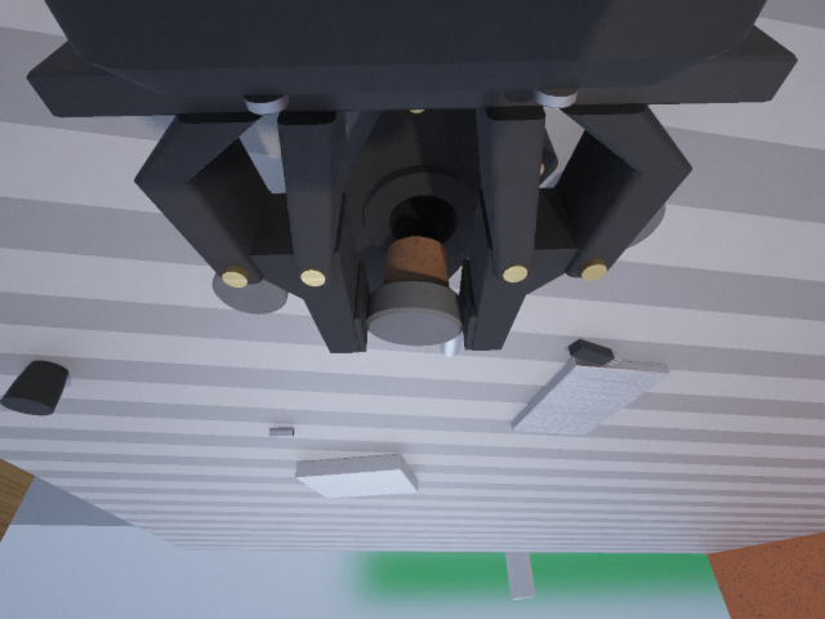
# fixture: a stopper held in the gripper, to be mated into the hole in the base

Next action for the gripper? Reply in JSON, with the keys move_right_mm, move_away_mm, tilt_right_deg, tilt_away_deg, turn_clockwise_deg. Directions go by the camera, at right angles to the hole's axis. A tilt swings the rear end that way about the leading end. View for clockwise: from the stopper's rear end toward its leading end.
{"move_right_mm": 1.9, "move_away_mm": -7.0, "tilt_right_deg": 4, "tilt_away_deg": -13, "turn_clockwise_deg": 0}
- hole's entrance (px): [423, 223]
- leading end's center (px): [417, 253]
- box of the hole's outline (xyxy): [389, 195, 457, 248]
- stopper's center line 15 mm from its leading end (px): [415, 300]
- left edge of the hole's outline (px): [389, 224]
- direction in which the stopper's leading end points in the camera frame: [0.04, -0.91, 0.41]
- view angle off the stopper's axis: 58°
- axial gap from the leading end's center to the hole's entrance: 4.6 mm
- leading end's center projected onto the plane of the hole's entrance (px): [417, 242]
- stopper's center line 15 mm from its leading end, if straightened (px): [418, 293]
